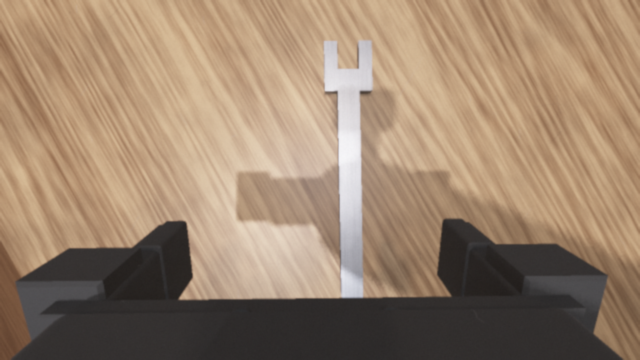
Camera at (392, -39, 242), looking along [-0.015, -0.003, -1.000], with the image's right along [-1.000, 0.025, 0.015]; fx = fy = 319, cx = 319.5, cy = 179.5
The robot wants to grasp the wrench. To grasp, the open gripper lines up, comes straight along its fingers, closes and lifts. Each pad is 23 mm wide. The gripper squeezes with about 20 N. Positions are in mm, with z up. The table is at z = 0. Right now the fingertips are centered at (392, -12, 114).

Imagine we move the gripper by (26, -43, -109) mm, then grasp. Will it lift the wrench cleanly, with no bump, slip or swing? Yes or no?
No

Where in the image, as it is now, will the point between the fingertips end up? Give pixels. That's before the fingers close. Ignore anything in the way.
(279, 161)
